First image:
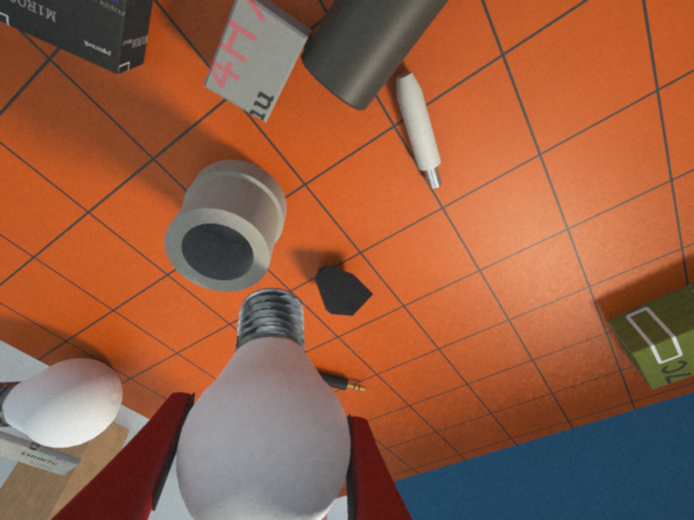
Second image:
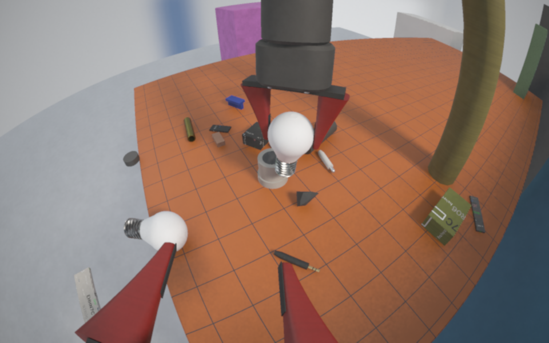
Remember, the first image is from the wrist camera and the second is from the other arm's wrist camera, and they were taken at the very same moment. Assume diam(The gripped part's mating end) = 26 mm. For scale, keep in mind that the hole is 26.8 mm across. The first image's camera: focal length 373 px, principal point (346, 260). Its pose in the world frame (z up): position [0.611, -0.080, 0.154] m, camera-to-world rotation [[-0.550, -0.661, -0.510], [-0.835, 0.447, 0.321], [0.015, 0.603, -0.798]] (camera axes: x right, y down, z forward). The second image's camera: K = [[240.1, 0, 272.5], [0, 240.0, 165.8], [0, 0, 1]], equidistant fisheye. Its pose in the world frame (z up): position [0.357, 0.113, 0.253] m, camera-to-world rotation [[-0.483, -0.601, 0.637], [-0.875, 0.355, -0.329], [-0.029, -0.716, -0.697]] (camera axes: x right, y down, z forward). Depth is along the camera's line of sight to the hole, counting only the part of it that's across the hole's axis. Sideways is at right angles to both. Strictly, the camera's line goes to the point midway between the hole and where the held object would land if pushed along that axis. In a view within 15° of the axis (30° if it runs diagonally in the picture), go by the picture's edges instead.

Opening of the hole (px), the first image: (218, 253)
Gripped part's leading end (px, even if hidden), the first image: (272, 308)
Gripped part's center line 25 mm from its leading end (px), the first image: (270, 358)
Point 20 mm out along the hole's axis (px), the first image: (202, 288)
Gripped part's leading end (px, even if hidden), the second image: (284, 170)
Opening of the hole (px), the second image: (272, 157)
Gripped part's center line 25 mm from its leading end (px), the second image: (287, 155)
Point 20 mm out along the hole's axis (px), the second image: (271, 145)
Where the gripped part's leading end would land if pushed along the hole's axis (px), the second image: (284, 171)
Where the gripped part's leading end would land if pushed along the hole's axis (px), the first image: (273, 302)
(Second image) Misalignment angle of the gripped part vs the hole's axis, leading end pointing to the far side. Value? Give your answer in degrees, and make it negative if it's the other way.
3
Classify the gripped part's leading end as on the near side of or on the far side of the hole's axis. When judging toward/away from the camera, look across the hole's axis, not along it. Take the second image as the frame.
Near side
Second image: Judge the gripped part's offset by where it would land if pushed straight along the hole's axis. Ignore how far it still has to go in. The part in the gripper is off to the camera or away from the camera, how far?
To the camera, 27.2 mm.
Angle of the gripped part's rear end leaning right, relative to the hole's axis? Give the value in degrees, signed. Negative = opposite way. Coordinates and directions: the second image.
6
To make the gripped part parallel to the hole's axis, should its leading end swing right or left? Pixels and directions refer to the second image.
Right
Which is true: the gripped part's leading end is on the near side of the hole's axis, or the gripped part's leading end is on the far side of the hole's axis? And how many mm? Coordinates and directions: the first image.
17.5 mm to the far side
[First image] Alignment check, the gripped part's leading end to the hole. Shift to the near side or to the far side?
Near side
